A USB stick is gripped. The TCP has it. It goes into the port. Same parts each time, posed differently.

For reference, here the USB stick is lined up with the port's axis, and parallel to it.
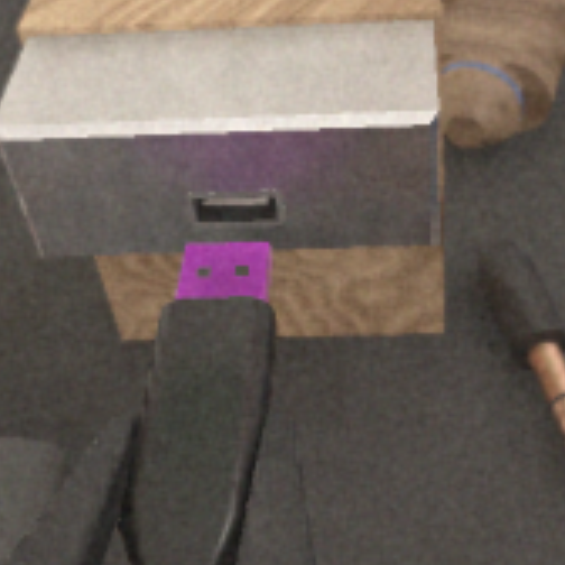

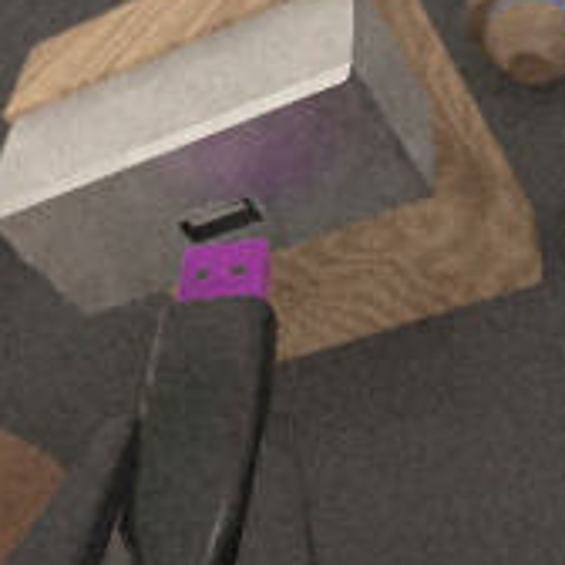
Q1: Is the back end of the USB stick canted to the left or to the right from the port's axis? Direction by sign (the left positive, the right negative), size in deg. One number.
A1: 0.0
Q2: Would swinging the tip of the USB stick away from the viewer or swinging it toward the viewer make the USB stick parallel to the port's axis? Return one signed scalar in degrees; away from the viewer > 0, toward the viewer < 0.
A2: 0.0
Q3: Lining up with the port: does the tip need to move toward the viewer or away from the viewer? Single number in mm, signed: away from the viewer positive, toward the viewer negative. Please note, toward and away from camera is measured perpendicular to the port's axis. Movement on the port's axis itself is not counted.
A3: 1.5
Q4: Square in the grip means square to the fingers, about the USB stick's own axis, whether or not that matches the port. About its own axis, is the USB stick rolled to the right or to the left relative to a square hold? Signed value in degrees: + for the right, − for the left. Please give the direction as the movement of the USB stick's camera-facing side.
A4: -6.9
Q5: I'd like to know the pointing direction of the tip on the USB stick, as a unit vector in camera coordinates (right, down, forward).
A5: [0.02, -0.68, 0.73]
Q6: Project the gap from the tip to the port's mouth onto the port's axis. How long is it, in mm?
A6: 7.3 mm

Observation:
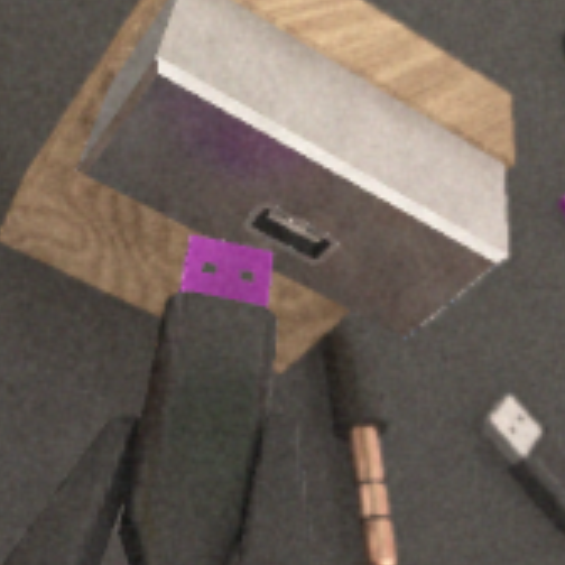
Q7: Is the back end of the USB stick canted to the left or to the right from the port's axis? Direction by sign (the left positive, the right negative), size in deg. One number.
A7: -3.0
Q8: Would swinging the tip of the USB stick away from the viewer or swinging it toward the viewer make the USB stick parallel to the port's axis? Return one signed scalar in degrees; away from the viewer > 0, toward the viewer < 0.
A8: 0.2
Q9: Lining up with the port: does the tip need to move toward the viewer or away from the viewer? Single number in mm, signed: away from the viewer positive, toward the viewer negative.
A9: 7.0
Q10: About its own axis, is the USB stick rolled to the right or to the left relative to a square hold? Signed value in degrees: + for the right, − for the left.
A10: 19.9
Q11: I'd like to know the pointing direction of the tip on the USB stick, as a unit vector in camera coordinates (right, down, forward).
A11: [0.02, -0.68, 0.73]
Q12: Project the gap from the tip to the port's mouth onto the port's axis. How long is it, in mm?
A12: 12.7 mm

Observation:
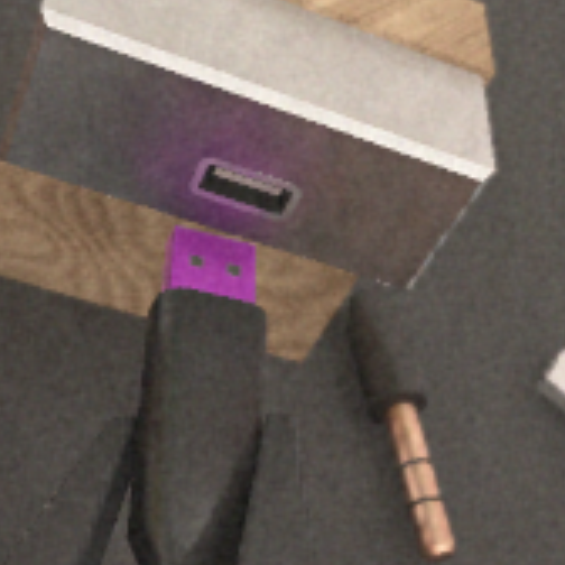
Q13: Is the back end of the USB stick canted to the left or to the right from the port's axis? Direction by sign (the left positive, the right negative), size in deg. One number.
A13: -4.8
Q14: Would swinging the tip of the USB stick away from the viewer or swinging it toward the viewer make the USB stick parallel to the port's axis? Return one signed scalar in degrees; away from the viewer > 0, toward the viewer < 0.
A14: 4.6
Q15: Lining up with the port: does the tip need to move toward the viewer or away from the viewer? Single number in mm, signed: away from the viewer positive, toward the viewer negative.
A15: -8.5
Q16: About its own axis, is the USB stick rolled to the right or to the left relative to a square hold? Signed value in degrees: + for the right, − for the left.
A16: 29.1
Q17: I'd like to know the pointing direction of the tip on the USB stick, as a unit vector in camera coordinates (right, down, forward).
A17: [-0.06, -0.73, 0.68]
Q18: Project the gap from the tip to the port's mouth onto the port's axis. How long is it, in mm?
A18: 2.9 mm

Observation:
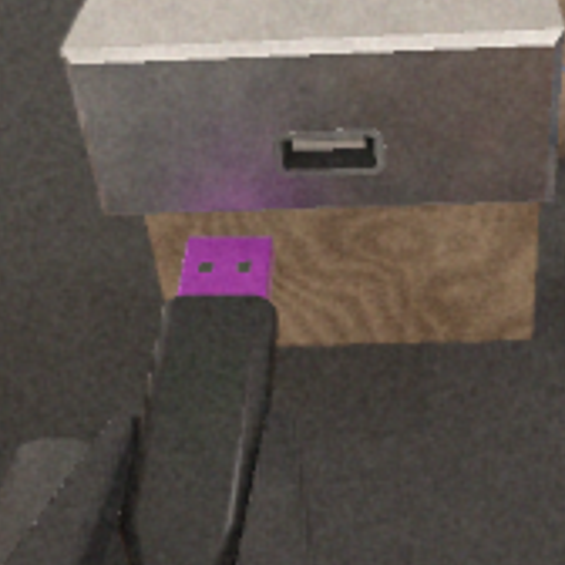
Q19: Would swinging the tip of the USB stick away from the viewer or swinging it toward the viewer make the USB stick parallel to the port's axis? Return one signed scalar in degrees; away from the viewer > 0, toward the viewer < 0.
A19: 9.0
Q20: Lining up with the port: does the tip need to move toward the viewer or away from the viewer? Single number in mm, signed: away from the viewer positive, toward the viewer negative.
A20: -17.8
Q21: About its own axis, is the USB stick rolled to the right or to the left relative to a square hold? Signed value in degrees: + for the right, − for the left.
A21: -0.1
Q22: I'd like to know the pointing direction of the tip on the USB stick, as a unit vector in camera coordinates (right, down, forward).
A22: [0.04, -0.71, 0.70]
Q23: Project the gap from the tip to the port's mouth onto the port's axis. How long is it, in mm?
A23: 0.6 mm

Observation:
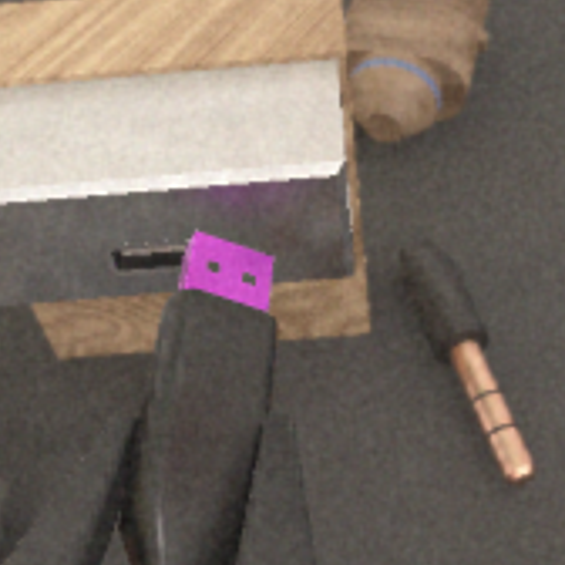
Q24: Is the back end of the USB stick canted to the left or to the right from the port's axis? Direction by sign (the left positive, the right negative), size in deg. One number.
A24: 4.9
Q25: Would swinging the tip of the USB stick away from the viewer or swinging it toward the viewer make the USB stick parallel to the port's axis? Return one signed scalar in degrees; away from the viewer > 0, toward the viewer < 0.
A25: -3.8
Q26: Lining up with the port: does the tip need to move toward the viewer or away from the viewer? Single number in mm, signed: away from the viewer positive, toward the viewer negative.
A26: 10.6
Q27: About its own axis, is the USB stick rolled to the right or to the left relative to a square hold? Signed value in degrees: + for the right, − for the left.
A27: 29.9
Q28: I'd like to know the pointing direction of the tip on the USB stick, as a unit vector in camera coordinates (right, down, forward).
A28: [0.02, -0.68, 0.73]
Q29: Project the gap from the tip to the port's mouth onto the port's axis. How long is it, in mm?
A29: 6.7 mm
